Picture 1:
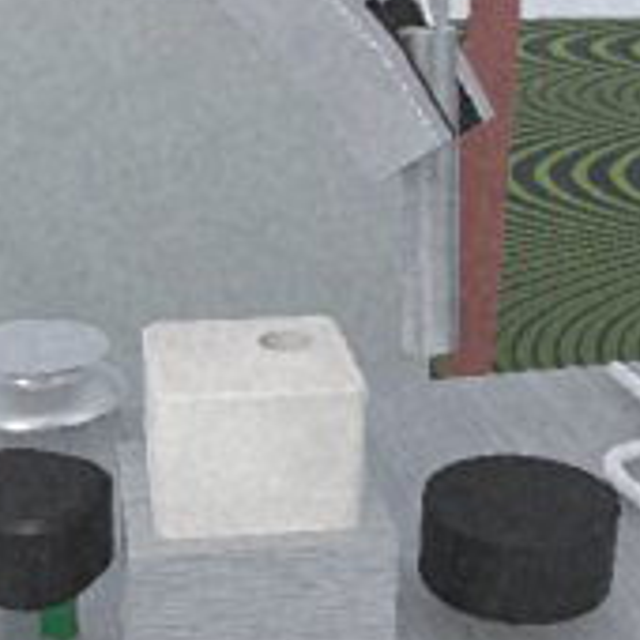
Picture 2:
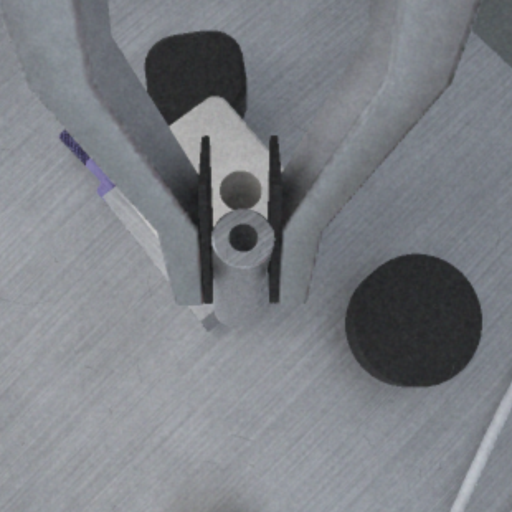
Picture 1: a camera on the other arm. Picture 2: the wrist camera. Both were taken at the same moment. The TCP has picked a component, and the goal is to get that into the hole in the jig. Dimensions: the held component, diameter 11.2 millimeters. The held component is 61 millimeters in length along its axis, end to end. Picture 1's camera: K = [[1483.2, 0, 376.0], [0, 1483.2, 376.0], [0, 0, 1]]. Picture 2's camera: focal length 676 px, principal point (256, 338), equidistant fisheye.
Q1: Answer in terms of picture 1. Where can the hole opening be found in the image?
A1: (285, 340)
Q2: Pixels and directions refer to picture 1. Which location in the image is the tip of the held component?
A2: (431, 346)
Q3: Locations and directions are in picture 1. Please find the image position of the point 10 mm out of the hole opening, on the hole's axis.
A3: (286, 296)
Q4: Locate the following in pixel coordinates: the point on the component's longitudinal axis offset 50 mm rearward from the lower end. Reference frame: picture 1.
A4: (428, 91)
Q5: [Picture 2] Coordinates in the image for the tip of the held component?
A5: (234, 306)
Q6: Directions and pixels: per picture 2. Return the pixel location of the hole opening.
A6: (240, 190)
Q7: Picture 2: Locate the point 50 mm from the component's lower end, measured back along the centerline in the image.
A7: (241, 255)
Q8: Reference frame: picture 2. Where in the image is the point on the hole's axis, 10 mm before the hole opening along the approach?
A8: (240, 180)
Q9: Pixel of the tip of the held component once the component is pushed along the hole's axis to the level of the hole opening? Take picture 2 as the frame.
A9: (234, 309)
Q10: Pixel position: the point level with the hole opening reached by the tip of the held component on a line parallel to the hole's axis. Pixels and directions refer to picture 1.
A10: (429, 377)
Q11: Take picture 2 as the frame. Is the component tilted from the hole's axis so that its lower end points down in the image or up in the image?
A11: down
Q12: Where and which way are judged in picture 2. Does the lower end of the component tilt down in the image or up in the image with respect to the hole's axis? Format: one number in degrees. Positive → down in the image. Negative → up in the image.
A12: +5
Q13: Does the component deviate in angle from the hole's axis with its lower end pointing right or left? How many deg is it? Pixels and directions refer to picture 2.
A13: left, 2°
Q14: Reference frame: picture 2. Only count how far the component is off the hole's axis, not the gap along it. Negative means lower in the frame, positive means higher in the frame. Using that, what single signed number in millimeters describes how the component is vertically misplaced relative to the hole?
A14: -34.0 mm
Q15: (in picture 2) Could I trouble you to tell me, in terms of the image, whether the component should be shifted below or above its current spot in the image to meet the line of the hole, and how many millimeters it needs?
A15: Above, 34.0 mm
